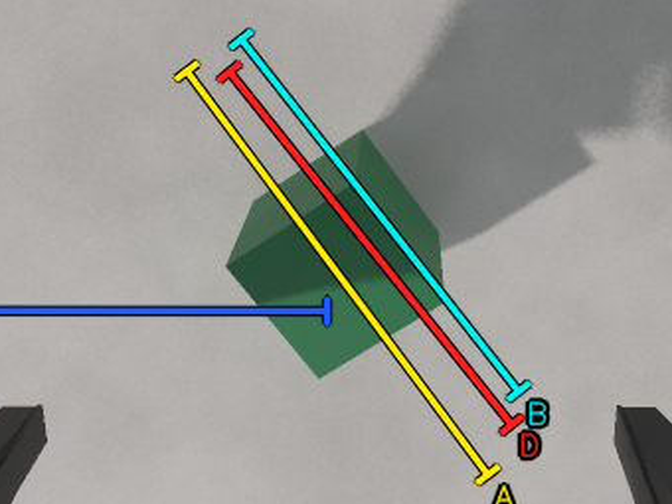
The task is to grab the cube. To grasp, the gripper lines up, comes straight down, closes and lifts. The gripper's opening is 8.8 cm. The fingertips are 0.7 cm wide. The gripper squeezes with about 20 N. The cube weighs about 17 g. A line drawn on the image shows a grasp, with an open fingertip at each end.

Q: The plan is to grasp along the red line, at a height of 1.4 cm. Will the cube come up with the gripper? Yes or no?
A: Yes
